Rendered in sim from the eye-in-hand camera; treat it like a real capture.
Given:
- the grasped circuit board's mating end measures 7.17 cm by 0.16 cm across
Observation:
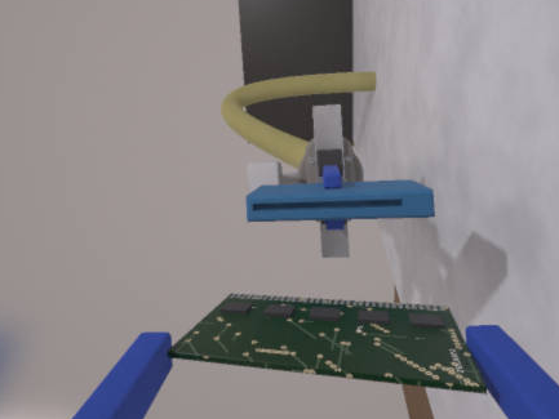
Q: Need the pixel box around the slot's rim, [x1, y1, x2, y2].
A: [252, 199, 403, 211]
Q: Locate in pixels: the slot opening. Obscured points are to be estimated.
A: [325, 205]
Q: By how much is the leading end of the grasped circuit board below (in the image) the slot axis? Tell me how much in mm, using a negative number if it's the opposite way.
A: 21.5
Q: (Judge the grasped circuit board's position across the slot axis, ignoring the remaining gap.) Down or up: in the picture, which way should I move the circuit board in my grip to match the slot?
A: up
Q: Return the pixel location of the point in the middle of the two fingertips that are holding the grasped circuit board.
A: [315, 344]
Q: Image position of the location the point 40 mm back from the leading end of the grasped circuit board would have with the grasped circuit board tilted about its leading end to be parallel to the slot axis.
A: [333, 382]
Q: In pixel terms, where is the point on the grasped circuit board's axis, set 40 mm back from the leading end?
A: [308, 369]
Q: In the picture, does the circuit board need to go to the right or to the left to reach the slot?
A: It needs to go to the left.
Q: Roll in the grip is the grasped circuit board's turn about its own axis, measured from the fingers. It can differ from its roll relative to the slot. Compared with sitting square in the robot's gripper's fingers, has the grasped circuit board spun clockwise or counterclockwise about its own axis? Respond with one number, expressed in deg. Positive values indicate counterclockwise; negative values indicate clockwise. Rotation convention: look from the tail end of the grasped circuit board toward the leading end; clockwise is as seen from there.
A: -1
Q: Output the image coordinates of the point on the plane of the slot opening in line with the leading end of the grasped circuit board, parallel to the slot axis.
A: [329, 249]
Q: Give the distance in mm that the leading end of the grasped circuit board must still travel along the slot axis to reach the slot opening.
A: Can't tell exactly when looking along the axis: roughly 41 to 60 mm. A side view would help.
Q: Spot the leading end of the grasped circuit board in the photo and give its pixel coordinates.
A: [331, 301]
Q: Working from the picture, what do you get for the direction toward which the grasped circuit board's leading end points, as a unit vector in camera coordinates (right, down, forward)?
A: [0.26, 0.09, 0.96]
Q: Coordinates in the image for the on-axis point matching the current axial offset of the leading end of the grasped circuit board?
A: [325, 236]
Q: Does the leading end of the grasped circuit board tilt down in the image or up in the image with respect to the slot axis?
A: down
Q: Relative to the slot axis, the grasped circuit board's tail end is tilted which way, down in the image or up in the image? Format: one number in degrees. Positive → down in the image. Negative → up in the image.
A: -3
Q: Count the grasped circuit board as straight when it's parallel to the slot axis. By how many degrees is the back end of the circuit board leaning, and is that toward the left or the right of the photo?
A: 8°, toward the left.
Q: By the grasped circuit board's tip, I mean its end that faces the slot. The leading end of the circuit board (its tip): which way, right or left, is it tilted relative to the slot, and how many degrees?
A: Right, 8°
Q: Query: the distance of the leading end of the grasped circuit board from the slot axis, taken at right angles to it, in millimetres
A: 21.6 mm
